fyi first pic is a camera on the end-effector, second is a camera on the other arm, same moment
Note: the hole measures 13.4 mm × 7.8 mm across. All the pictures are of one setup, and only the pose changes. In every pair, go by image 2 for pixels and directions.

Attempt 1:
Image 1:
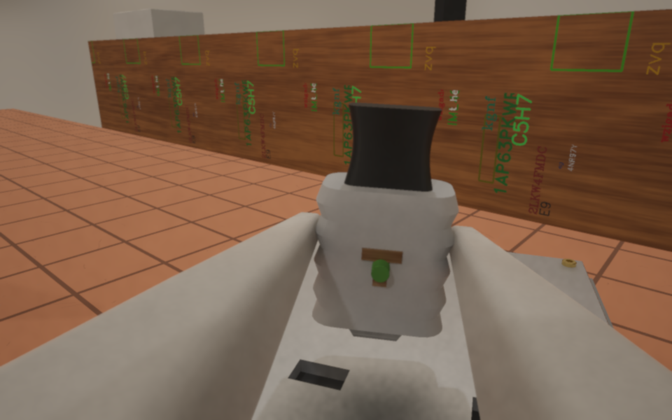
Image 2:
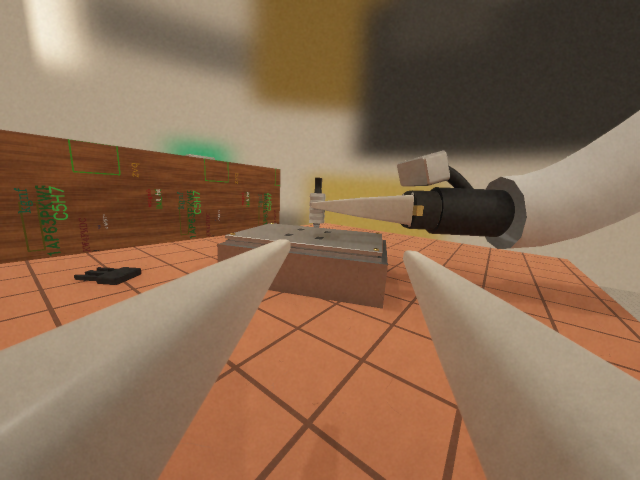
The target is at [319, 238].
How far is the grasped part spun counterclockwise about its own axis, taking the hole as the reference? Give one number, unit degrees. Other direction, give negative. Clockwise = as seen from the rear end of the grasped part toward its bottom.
+11

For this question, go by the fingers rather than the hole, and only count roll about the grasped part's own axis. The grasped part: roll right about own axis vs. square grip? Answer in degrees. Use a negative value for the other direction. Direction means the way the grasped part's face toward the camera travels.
0

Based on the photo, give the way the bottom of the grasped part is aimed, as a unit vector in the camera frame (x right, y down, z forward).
[-0.05, 0.99, 0.16]

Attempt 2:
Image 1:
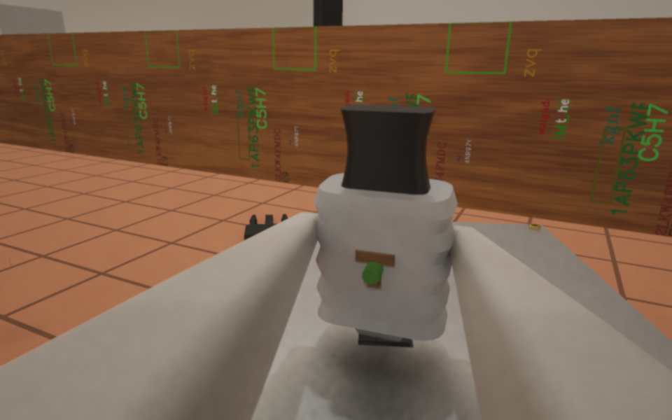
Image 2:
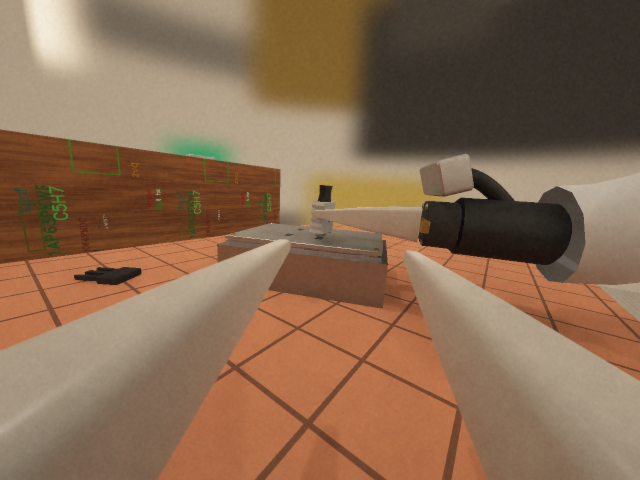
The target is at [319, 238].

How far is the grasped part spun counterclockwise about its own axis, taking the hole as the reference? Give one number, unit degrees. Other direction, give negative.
-15

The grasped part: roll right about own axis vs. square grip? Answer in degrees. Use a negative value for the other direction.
-11

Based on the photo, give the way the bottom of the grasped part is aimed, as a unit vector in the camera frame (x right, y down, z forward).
[-0.11, 0.97, 0.24]

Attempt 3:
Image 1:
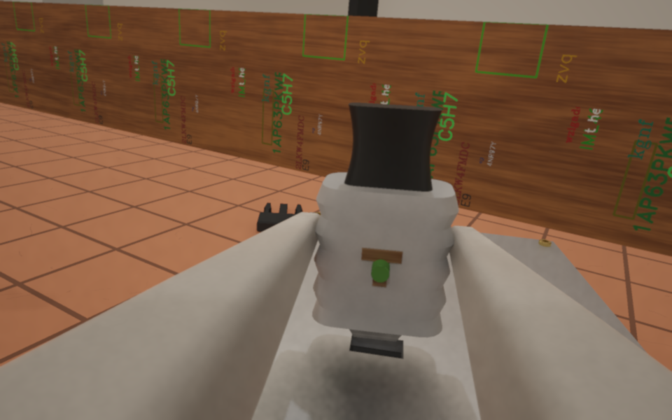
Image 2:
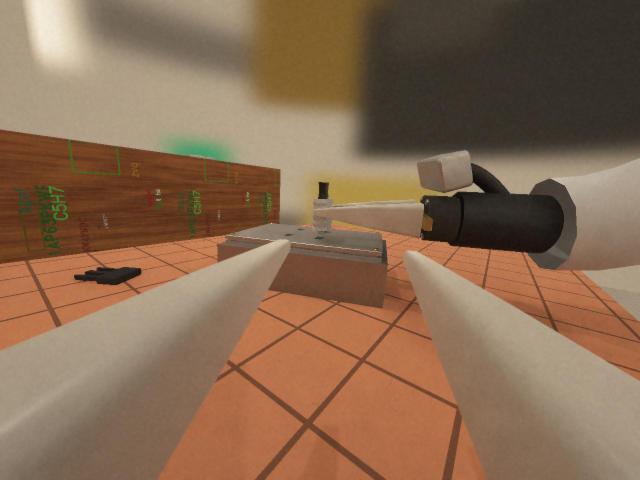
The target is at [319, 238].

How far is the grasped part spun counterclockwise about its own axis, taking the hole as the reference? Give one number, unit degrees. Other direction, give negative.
0

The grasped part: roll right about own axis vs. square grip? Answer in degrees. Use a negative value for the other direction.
0

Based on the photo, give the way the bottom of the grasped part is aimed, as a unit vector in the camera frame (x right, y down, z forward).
[-0.04, 0.97, 0.23]

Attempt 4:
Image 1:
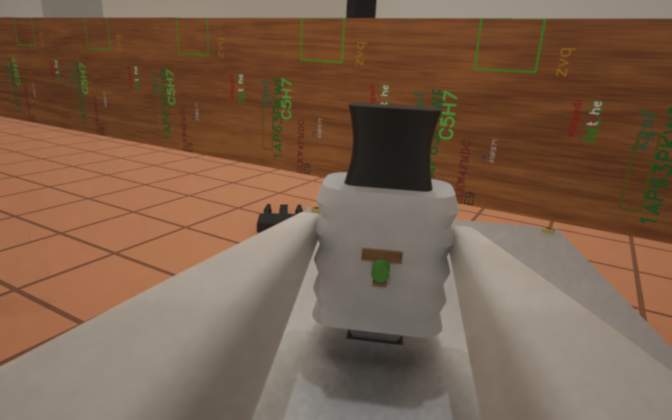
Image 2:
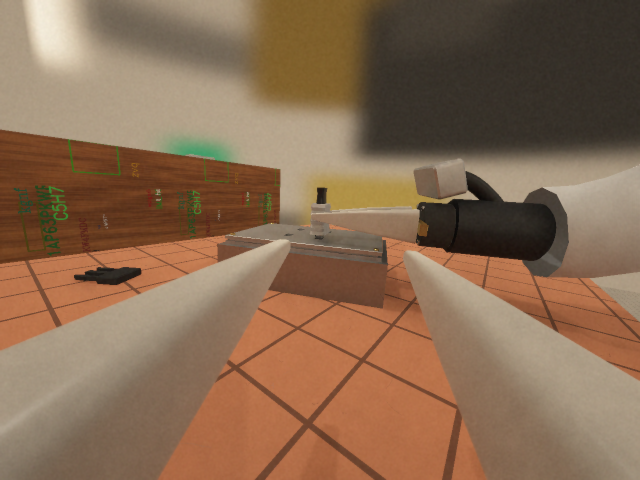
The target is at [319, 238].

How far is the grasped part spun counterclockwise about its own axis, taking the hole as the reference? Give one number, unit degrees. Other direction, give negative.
0

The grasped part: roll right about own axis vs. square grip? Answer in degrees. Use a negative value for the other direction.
0

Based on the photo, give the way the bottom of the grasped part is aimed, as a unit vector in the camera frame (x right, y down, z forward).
[-0.05, 0.98, 0.20]

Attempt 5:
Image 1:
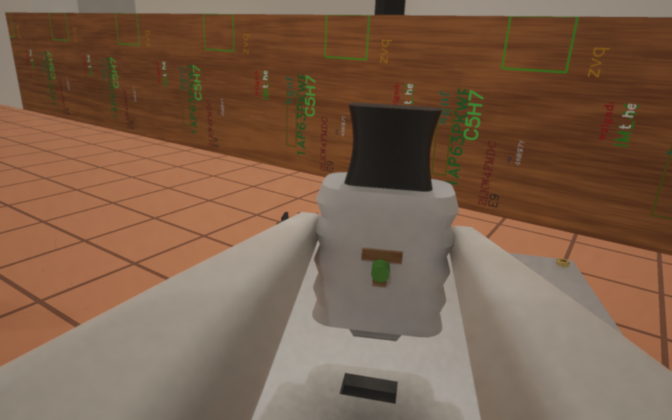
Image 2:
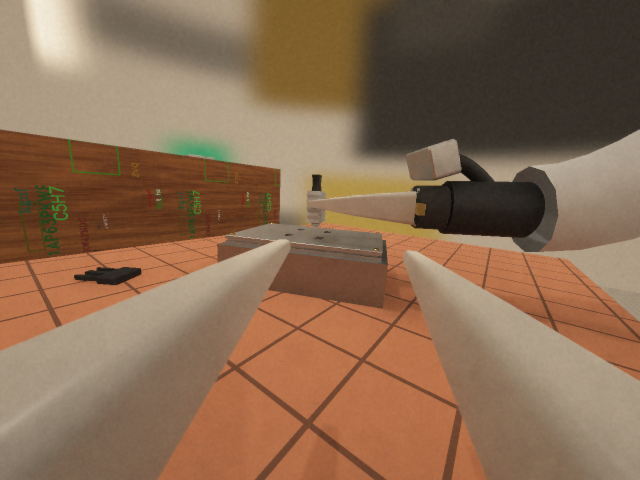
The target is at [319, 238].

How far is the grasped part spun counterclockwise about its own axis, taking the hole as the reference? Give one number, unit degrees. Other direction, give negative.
+3

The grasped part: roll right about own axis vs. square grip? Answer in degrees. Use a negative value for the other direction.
0

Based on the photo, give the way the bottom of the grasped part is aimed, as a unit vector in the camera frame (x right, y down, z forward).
[-0.03, 0.98, 0.20]

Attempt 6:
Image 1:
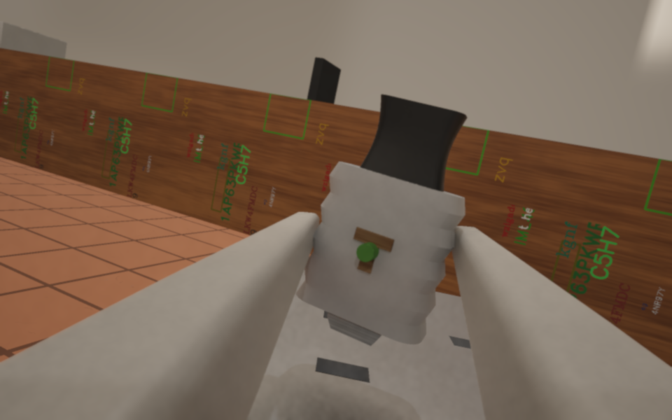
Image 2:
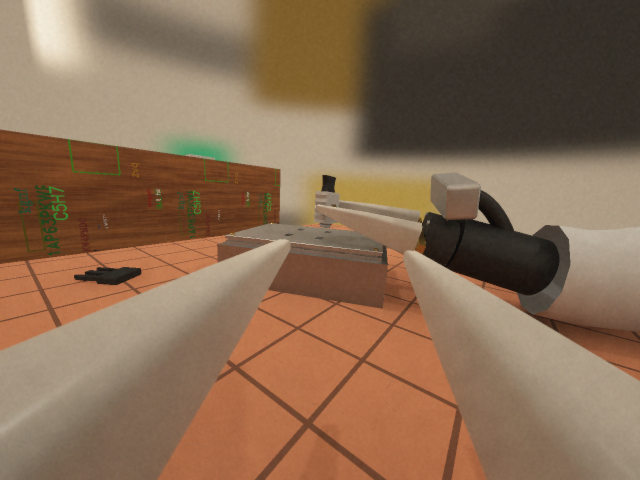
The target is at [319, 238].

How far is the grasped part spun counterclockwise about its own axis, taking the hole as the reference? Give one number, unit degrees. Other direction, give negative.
-20

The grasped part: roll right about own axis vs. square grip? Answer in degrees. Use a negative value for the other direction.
-15

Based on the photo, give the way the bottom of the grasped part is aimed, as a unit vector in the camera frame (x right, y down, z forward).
[-0.07, 0.99, 0.13]
